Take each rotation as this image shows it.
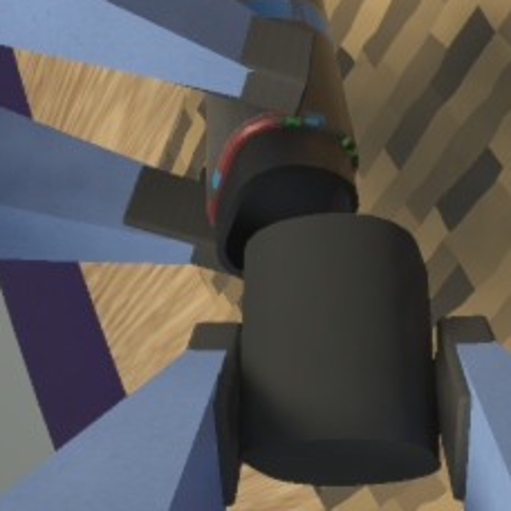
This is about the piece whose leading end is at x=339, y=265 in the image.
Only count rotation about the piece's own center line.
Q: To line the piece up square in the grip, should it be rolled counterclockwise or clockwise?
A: Clockwise

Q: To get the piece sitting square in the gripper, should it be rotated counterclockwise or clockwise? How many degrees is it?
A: Clockwise, 13°

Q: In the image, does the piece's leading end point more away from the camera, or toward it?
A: Away
